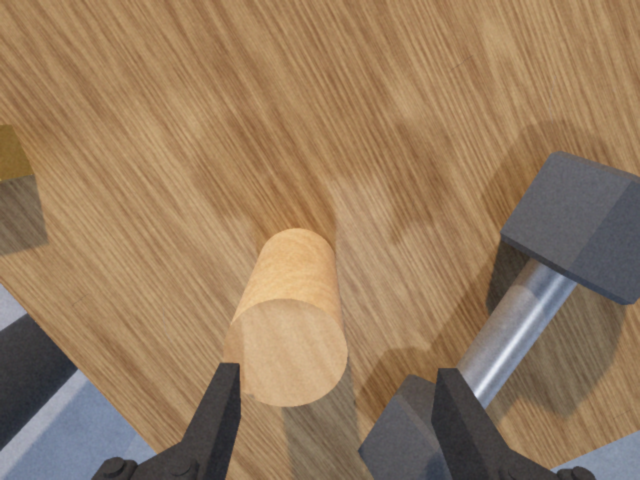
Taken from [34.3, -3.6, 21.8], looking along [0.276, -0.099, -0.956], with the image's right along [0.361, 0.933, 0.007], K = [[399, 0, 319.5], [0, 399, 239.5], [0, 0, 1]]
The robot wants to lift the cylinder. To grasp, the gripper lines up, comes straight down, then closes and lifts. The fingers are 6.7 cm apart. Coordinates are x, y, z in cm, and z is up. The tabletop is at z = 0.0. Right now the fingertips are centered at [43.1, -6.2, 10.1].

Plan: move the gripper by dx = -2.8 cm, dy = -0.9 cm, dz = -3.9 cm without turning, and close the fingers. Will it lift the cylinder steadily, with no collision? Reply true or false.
true

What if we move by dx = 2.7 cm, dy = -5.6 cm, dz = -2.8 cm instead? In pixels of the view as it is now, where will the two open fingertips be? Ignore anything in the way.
[163, 436] and [314, 440]

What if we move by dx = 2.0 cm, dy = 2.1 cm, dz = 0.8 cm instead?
[319, 435] and [518, 439]

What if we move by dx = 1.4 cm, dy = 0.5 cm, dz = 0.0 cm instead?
[269, 417] and [458, 421]

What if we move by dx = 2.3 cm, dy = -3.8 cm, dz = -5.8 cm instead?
[212, 375] and [344, 378]
